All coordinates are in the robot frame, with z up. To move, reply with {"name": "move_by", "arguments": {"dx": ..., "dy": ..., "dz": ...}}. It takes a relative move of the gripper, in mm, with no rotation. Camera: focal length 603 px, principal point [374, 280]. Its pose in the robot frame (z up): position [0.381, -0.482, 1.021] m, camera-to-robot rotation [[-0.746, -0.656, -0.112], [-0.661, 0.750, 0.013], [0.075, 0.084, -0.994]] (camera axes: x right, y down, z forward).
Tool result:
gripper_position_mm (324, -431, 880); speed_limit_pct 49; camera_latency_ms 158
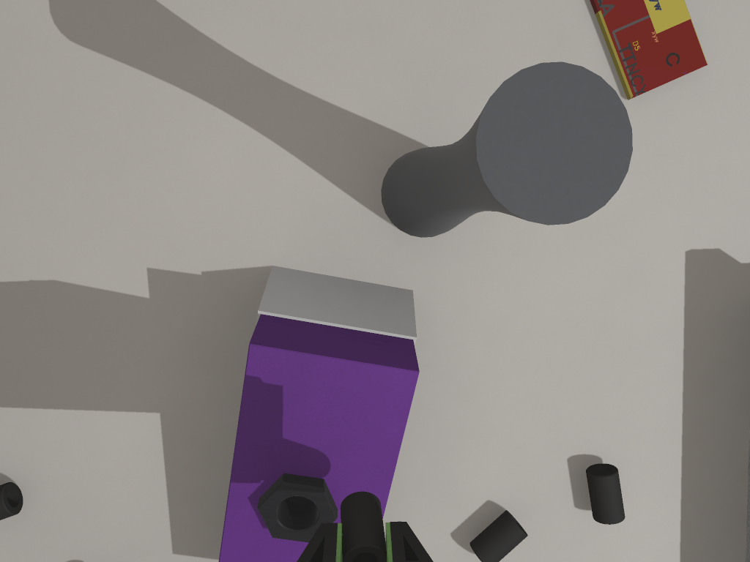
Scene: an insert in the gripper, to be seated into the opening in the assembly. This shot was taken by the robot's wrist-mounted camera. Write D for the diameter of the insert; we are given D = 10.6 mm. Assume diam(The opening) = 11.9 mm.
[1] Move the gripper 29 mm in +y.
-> {"name": "move_by", "arguments": {"dx": 0, "dy": 29, "dz": 0}}
